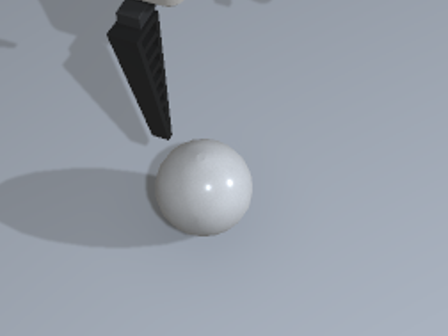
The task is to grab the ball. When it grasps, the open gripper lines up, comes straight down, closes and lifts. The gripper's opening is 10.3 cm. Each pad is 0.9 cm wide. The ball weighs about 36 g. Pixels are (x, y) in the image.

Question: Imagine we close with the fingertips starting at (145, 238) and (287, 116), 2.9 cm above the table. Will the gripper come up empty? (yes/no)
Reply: no
